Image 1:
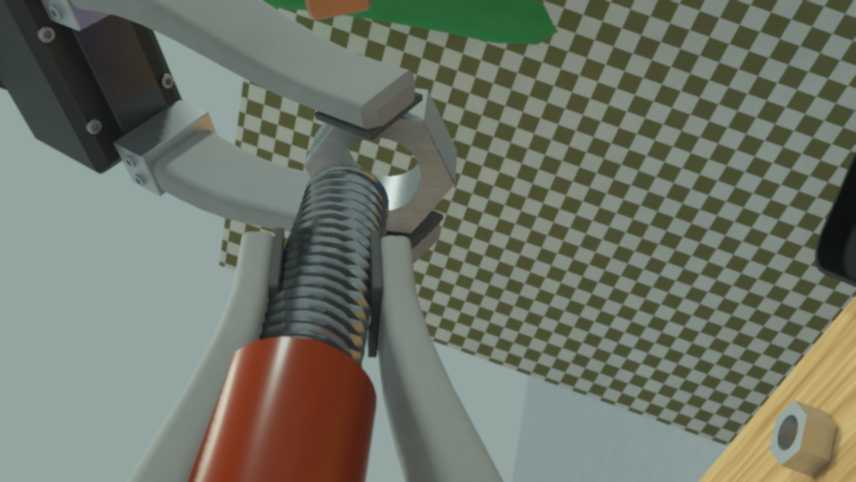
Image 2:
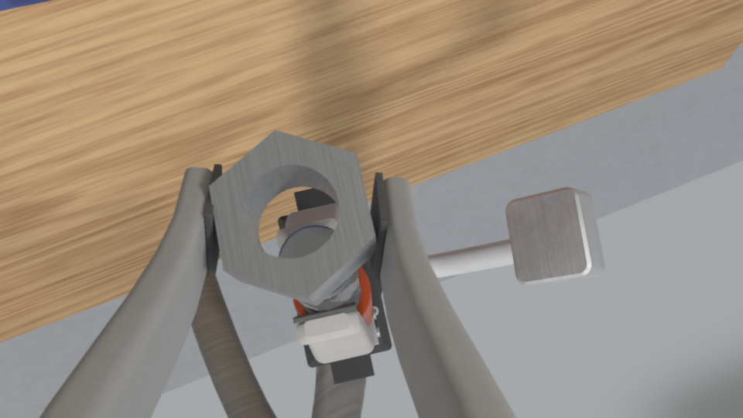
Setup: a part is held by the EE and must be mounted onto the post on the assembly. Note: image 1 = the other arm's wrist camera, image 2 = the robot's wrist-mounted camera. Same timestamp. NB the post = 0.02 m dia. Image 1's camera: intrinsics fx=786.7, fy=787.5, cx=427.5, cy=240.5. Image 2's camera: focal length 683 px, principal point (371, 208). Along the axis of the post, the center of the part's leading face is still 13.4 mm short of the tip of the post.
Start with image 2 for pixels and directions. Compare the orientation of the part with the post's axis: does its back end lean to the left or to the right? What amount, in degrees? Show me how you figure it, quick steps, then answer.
Leading end at (301, 228)
10 mm back along its center line: (295, 218)
If it were straight, that would be at (296, 218)
The difference has a component of 1.0 px to the left
At about 4.56 px/mm, that's 1.0 / 4.56 = 0.2 mm
Its back end leans asin(0.2 / 10) = 1° that way, so its leading end points to the right
Final answer: Left, 1°
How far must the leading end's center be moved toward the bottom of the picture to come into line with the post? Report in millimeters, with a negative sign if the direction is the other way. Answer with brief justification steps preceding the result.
Leading end at (301, 228), post at (315, 262)
Gap along the axis ≈ 13.4 mm
Pushed straight on, it lands at (307, 240)
Its miss has a component of 22.0 px toward the top of the picture
Scale that way ≈ 3.92 px/mm
Offset = 22.0 / 3.92 = 5.6 mm
Final answer: 5.6
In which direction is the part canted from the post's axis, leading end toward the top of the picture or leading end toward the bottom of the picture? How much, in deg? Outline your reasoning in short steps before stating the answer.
Leading end at (301, 228)
10 mm back along its center line: (295, 218)
If it were straight, that would be at (296, 218)
The difference has a component of 0.0 px toward the top of the picture
At about 4.45 px/mm, that's 0.0 / 4.45 = 0.0 mm
Its back end leans asin(0.0 / 10) = 0° that way
Final answer: 0°
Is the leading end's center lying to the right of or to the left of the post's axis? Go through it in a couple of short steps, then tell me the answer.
Leading end at (301, 228), post at (315, 262)
Gap along the axis ≈ 13.4 mm
Pushed straight on, it lands at (307, 240)
Its miss has a component of 8.3 px to the left
Scale that way ≈ 3.98 px/mm
Offset = 8.3 / 3.98 = 2.1 mm
Final answer: Left
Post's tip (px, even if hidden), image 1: (347, 200)
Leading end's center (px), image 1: (379, 175)
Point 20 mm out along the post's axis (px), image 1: (358, 156)
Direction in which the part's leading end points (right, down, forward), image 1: [-0.06, 0.57, -0.82]
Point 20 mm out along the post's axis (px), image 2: (307, 246)
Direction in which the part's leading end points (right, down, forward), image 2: [0.03, 0.25, 0.97]
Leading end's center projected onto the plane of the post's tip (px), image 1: (373, 206)
